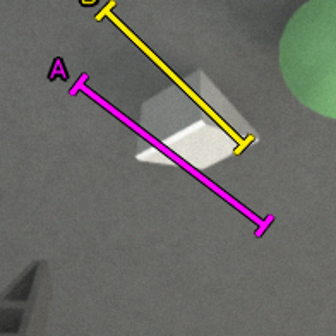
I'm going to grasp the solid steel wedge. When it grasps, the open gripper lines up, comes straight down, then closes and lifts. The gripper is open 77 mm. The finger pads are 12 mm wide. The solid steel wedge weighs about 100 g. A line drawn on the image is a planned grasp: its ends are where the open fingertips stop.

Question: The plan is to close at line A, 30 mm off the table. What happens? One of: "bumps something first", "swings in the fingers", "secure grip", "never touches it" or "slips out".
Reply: never touches it
